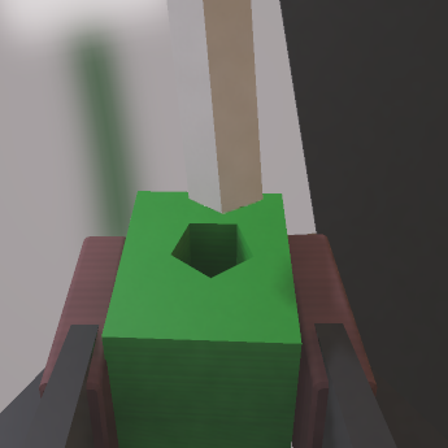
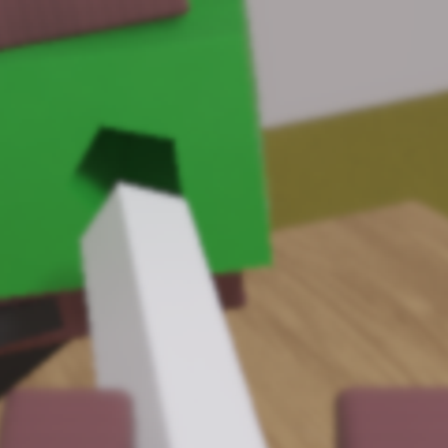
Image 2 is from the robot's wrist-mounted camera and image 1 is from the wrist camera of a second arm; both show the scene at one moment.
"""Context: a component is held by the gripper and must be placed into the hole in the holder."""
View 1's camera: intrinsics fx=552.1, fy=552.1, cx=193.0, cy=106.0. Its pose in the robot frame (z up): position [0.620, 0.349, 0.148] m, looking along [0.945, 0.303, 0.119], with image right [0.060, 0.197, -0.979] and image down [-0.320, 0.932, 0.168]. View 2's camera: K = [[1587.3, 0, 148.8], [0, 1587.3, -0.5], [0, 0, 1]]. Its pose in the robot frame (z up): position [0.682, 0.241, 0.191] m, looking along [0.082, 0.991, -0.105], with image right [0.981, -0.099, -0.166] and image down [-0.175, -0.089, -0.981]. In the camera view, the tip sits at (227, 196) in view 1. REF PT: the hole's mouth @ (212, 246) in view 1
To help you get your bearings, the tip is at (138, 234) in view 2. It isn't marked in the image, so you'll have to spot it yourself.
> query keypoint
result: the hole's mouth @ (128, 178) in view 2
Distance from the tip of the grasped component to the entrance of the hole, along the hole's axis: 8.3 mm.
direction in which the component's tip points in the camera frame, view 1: [0.10, 0.93, 0.35]
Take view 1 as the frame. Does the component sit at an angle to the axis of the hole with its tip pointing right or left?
right
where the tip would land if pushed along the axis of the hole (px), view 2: (142, 197)
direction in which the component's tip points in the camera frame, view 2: [-0.08, -0.20, 0.98]
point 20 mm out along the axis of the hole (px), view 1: (211, 127)
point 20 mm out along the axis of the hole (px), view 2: (117, 272)
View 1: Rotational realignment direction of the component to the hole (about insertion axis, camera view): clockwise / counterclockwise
counterclockwise
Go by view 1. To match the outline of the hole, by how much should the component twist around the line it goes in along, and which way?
Anticlockwise, 6°.
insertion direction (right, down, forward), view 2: [0.04, -0.29, 0.96]
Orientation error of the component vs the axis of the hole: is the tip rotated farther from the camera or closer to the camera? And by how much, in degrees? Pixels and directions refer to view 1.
closer, 8 deg
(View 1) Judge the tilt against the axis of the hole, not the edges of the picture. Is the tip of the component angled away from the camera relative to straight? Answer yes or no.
no
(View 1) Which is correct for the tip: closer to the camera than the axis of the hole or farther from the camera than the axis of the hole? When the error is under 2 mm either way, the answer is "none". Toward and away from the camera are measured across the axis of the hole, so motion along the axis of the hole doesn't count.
none
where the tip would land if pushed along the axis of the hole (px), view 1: (226, 241)
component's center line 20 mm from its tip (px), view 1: (215, 59)
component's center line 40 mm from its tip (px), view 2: (182, 433)
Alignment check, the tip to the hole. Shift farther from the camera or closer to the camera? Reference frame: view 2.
closer
